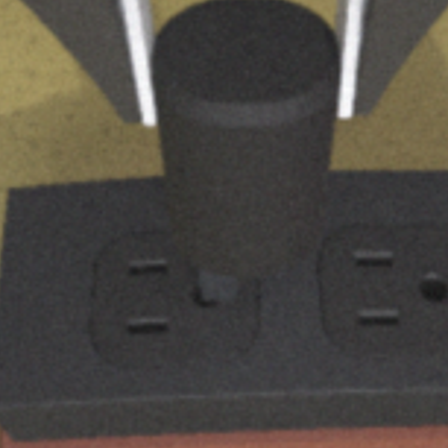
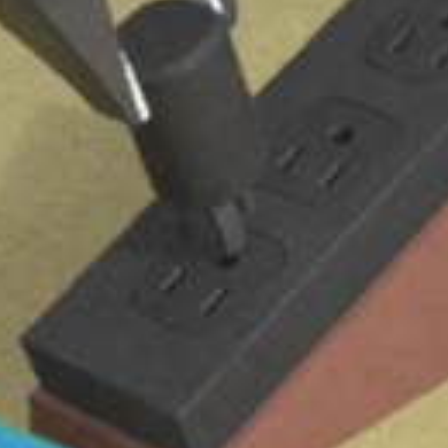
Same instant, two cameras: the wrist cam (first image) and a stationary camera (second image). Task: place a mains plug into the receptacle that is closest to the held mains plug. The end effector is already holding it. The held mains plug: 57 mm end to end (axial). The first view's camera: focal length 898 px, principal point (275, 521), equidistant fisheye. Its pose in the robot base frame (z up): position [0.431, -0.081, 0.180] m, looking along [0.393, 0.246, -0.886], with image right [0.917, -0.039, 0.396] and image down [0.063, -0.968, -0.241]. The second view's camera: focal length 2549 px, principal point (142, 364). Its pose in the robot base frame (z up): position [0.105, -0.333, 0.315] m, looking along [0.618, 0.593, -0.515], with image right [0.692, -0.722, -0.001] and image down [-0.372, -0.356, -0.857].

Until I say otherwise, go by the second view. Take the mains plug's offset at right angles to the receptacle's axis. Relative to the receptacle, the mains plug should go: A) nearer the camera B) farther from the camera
A
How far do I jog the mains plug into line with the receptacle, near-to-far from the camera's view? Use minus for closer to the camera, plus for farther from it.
-11.2 mm
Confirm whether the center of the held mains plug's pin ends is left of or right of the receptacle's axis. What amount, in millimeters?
8.7 mm right
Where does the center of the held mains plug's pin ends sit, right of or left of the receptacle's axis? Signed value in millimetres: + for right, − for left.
+8.7
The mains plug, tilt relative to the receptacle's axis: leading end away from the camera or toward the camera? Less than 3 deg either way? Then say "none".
none
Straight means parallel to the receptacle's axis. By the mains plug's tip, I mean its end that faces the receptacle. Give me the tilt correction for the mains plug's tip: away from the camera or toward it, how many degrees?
Away from the camera, 2°
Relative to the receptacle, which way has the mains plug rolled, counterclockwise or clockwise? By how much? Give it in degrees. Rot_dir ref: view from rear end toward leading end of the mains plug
0 deg
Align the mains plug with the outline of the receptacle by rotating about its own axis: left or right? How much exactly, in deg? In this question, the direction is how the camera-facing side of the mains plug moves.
0 deg
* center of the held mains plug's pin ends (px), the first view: (246, 267)
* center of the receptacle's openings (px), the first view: (174, 295)
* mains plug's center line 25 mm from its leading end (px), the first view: (246, 187)
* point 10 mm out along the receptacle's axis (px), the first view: (169, 268)
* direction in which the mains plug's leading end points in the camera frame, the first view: [-0.03, 0.28, 0.96]
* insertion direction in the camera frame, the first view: [-0.01, 0.25, 0.97]
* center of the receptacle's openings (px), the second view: (208, 276)
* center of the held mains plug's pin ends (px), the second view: (230, 224)
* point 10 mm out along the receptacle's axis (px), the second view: (196, 246)
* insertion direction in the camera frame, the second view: [0.27, 0.64, 0.72]
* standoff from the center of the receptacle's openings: 2.1 mm
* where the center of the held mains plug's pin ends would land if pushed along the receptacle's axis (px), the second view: (232, 230)
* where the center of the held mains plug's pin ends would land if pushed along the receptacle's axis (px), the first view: (246, 273)
